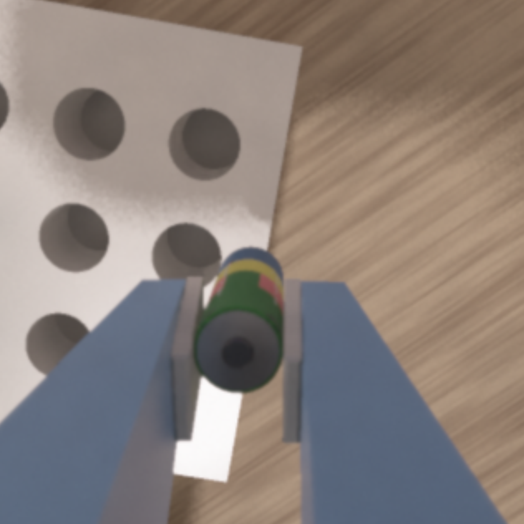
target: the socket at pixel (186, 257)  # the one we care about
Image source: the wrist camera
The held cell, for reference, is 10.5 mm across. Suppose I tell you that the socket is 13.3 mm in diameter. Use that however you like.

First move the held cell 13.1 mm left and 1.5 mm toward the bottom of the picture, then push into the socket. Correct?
Yes. It's already straight, so go ahead.
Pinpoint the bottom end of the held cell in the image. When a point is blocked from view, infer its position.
(251,278)
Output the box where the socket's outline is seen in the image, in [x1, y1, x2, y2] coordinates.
[151, 222, 221, 291]
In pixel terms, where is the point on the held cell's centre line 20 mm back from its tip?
(246,305)
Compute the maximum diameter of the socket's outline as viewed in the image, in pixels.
71 px
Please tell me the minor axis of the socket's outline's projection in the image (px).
68 px
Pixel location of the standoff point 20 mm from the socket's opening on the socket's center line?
(174,279)
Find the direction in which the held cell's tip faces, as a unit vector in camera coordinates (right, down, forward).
[0.01, -0.18, 0.98]
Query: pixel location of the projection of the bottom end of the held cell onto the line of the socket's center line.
(170,286)
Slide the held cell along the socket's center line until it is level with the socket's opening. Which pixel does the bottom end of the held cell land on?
(256,249)
